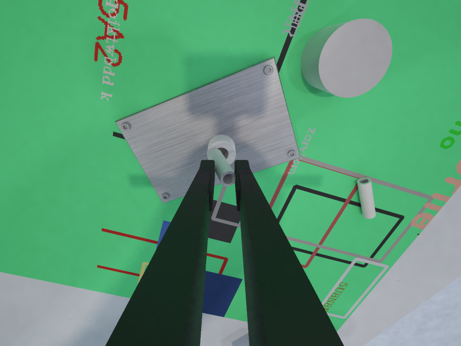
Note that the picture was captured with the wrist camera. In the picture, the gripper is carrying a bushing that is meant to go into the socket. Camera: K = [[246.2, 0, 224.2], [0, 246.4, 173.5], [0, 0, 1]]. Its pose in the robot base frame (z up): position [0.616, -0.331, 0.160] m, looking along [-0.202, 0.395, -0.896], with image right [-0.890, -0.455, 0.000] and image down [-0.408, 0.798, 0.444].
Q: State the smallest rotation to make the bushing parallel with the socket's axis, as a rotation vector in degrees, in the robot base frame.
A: [-6, 13, 0]
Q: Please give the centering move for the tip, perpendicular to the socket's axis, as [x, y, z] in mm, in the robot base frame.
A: [-3.6, -1.7, 0.0]
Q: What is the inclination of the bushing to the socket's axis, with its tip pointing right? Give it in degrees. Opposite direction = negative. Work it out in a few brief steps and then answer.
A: Tip at (215, 155)
30 mm back along its center line: (227, 177)
If it were straight, that would be at (213, 177)
The difference has a component of 14.6 px right
At about 1.94 px/mm, that's 14.6 / 1.94 = 7.5 mm
Its rear end leans asin(7.5 / 30) = 14° that way, so its tip points left
So: -14
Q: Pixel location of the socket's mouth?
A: (221, 154)
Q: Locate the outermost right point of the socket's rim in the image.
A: (228, 154)
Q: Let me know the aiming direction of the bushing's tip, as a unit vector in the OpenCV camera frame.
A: [-0.25, -0.44, 0.86]
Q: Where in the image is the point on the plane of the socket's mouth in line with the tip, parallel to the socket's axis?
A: (215, 154)
